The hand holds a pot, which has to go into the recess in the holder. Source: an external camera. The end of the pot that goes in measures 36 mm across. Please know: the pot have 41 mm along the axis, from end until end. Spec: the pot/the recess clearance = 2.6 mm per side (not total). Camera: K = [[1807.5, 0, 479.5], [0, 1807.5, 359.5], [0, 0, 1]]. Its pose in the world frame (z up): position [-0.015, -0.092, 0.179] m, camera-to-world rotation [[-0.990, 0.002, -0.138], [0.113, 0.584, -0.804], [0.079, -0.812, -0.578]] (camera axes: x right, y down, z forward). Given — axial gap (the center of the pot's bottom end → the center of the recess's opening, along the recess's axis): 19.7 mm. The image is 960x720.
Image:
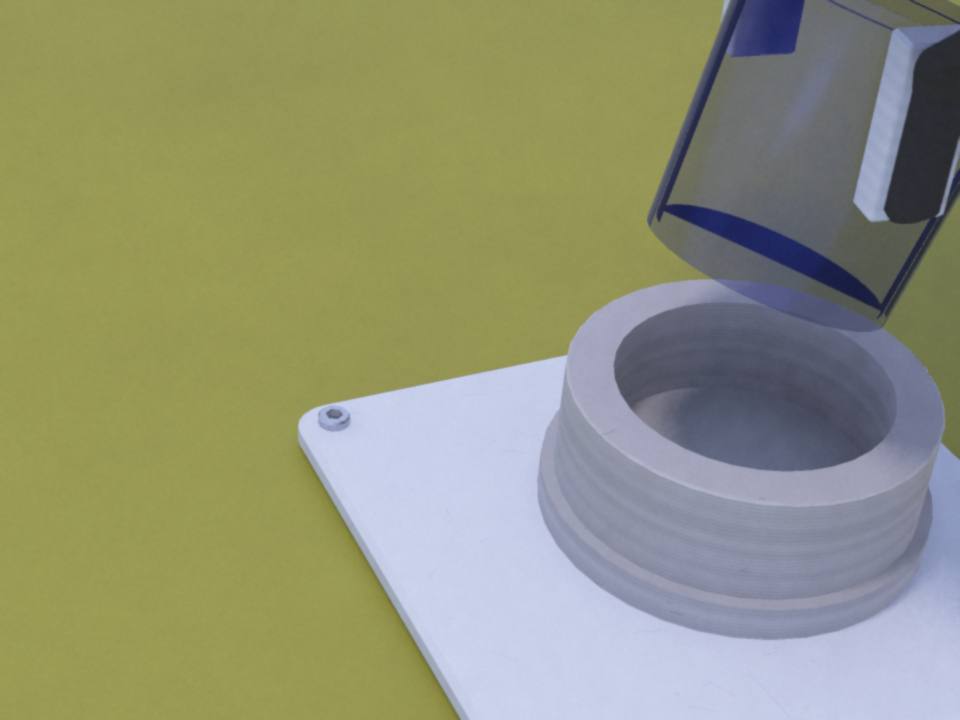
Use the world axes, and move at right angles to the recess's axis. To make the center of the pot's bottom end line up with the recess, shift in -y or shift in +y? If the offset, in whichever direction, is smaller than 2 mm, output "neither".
neither
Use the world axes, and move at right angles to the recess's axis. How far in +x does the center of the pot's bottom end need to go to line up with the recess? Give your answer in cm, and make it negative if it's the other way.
-0.17
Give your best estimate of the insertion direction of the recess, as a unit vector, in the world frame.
[0.00, 0.00, -1.00]
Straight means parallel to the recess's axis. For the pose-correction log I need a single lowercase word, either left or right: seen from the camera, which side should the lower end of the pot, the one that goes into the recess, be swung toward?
right
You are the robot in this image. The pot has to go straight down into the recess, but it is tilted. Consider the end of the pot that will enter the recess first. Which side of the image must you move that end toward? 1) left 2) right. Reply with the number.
2
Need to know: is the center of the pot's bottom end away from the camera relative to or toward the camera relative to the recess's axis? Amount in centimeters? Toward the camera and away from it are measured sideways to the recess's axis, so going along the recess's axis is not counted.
toward, 0.05 cm
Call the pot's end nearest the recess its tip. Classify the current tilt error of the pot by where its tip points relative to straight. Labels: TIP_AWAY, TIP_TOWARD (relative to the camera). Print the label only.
TIP_TOWARD
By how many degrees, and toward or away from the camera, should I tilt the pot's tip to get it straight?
16 degrees, away from the camera.
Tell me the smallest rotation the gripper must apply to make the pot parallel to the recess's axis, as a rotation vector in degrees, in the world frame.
[-10, 18, 0]
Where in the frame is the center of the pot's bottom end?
[766, 266]
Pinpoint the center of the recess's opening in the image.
[754, 381]
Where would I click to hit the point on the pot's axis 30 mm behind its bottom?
[861, 68]
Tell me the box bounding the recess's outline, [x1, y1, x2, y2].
[614, 302, 897, 471]
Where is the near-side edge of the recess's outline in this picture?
[737, 466]
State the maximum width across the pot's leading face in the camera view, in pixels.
261 px
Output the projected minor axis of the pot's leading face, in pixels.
66 px
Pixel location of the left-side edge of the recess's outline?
[615, 353]
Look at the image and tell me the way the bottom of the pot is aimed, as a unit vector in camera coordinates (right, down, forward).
[-0.36, 0.86, 0.36]
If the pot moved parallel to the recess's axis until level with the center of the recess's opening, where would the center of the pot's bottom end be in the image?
[743, 381]
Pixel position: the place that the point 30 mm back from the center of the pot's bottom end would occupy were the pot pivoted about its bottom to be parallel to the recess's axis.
[806, 71]
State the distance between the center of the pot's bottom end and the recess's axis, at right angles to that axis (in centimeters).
0.17 cm
